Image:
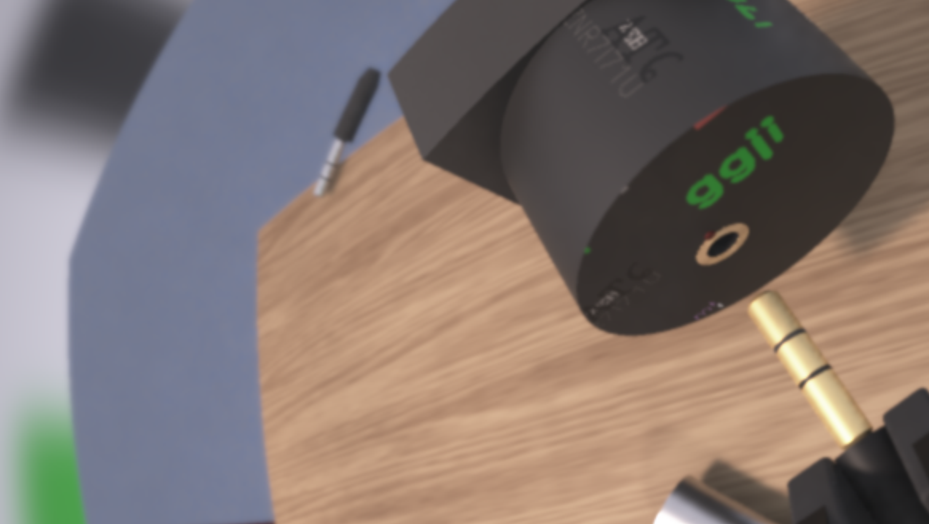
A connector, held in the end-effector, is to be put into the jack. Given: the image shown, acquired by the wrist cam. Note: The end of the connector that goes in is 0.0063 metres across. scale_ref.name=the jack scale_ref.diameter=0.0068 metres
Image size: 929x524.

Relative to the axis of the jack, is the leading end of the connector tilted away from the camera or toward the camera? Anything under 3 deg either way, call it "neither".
neither

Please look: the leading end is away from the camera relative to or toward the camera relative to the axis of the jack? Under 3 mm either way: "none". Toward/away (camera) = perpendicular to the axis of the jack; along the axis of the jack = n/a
none

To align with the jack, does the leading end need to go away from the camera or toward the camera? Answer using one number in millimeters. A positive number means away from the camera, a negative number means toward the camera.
-0.6

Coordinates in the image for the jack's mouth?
(722, 244)

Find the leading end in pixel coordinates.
(760, 298)

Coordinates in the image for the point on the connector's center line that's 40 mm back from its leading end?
(894, 494)

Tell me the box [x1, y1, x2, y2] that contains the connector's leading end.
[749, 290, 771, 306]

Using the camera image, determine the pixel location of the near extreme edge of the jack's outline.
(717, 237)

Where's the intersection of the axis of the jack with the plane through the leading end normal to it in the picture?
(760, 296)

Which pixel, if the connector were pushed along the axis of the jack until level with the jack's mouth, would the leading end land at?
(722, 246)
